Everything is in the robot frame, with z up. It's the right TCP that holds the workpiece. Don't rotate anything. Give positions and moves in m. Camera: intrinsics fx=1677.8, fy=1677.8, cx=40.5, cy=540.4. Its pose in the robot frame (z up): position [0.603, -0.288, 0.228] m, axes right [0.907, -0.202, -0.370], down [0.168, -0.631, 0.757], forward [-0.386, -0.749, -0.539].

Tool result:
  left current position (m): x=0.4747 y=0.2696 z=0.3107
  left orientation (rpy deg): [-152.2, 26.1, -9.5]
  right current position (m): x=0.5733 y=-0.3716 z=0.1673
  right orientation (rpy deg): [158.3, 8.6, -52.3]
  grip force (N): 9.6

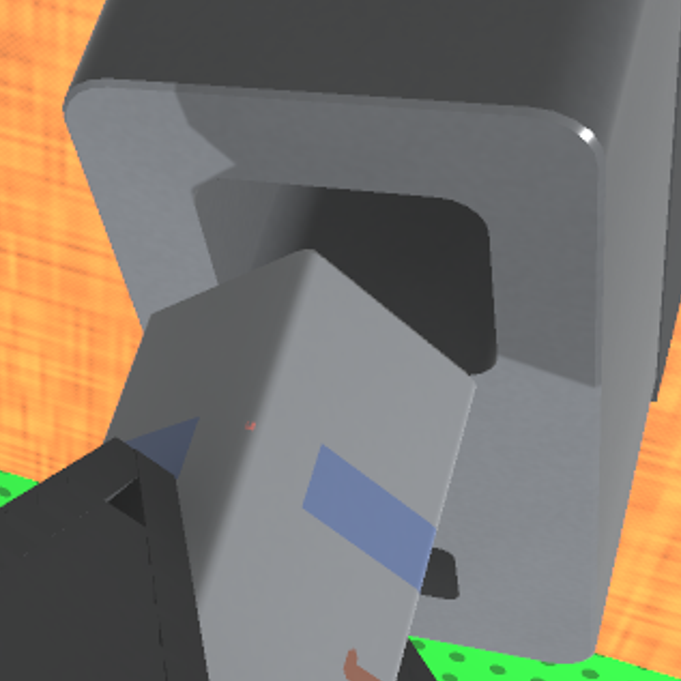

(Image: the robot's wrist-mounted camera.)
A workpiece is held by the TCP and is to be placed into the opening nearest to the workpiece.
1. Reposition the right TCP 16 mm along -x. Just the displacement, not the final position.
x=-0.0160 y=0.0000 z=0.0000
